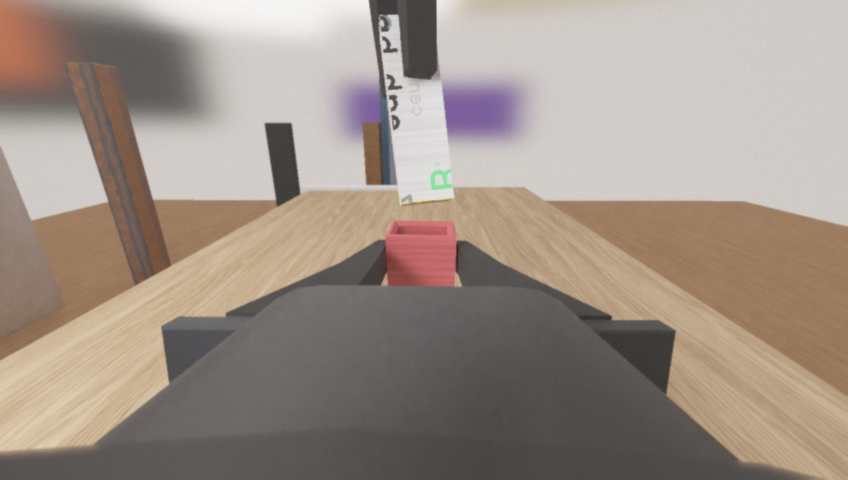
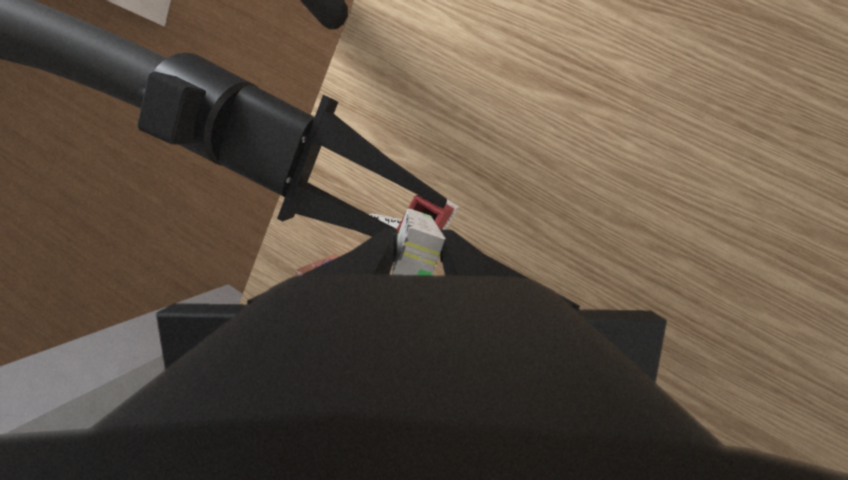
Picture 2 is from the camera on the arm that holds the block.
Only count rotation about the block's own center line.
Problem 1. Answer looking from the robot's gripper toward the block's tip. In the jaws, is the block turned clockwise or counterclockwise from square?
Clockwise

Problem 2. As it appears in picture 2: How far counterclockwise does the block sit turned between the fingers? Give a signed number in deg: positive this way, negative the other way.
-19

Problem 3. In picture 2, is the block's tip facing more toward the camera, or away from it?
Away

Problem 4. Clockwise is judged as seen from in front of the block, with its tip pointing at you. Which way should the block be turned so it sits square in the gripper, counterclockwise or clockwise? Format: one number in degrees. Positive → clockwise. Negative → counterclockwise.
19
